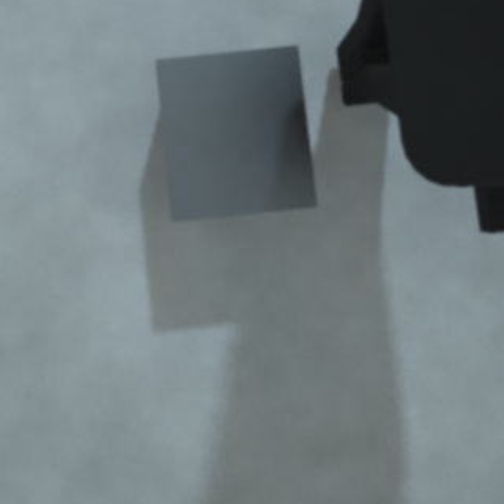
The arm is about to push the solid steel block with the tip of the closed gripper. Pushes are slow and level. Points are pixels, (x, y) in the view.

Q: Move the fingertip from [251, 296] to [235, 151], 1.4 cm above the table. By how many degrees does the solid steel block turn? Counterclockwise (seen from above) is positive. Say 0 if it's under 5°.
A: 0

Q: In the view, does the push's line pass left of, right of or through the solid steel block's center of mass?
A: Through it

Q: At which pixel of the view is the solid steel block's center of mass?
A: [233, 138]

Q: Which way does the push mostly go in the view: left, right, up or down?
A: up
